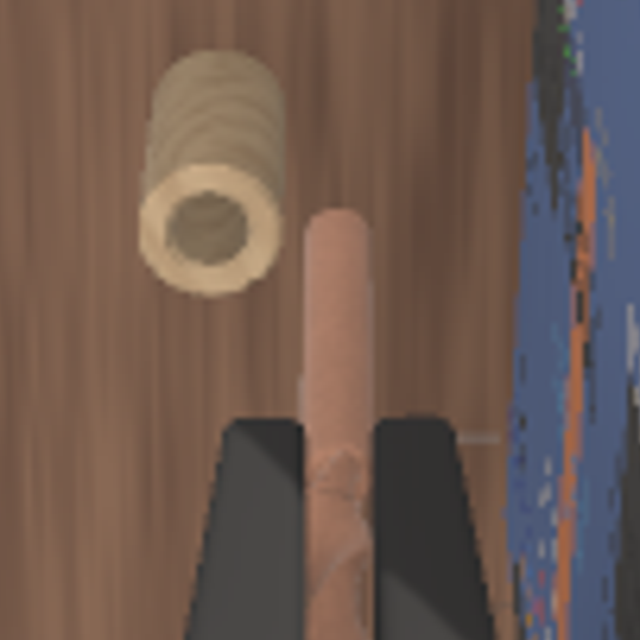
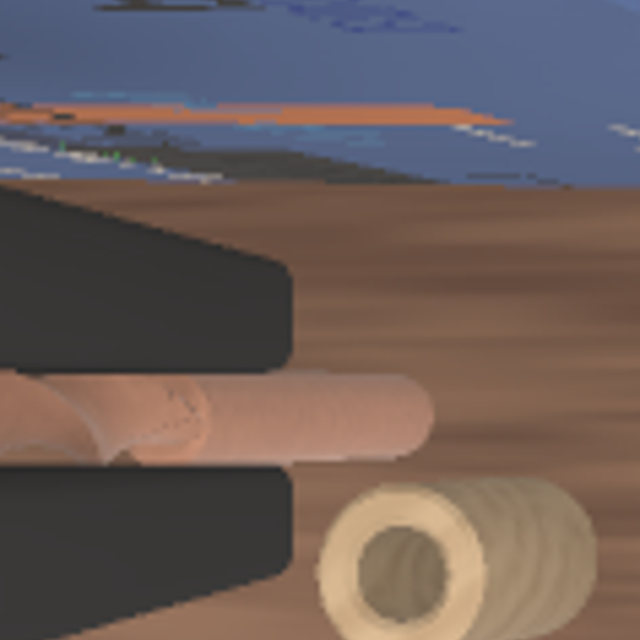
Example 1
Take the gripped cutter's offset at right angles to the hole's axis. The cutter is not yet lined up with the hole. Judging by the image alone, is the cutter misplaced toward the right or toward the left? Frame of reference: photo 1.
Toward the right
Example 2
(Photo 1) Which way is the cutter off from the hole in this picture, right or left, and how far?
Right, 8.1 mm
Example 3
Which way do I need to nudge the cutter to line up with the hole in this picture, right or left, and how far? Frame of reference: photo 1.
Left, 8.1 mm
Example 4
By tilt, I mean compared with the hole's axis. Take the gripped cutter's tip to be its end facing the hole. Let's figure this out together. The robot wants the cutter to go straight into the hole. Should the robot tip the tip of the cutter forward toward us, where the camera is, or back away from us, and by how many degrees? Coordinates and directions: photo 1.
Back away from us, 2 degrees.
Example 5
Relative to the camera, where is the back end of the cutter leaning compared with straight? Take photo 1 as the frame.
Away from the camera
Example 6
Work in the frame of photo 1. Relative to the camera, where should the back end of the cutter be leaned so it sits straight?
Toward the camera
